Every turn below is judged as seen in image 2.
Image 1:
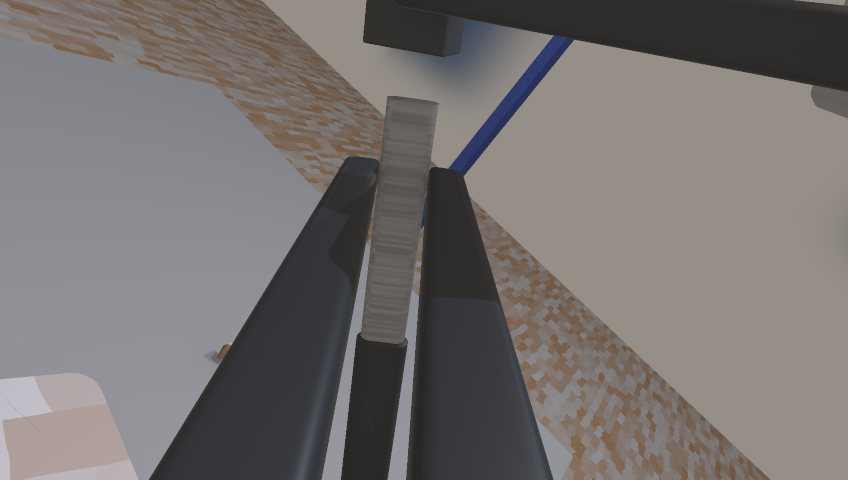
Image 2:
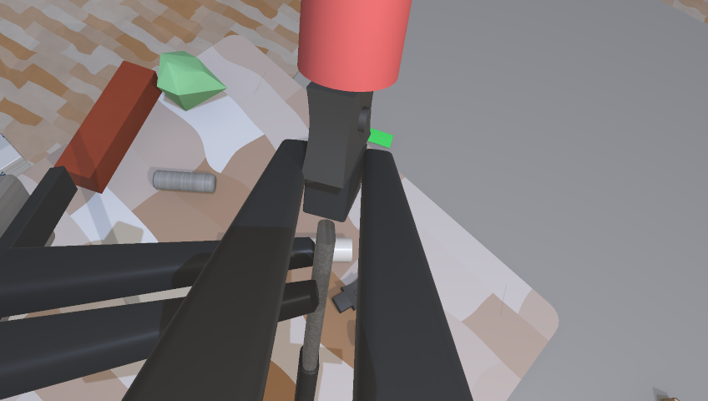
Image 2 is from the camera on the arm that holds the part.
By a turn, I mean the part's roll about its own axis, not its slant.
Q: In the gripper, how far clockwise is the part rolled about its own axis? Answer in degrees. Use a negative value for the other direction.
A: 13

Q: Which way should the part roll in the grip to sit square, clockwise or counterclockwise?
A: Counterclockwise
